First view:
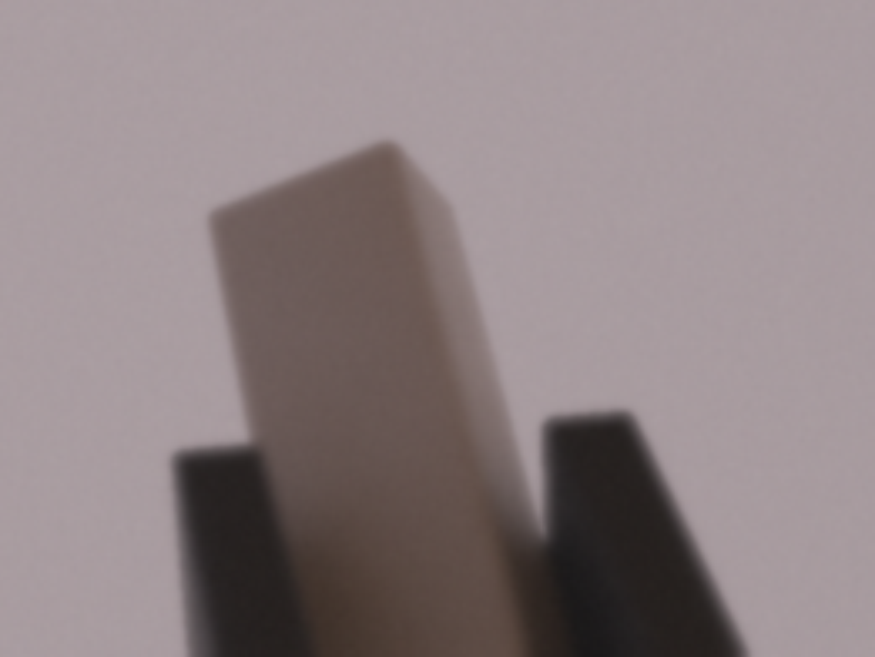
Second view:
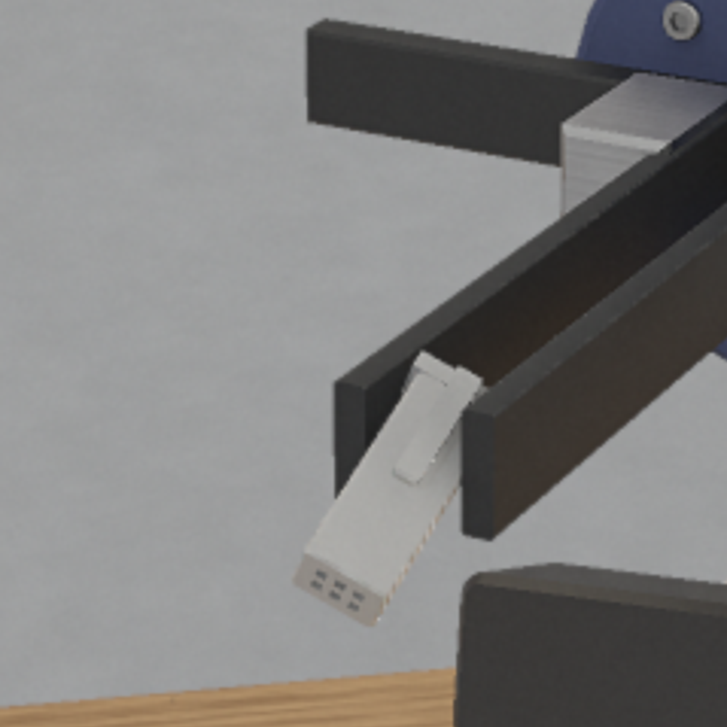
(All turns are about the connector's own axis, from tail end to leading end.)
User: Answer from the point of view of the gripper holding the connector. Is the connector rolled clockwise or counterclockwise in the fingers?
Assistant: counterclockwise
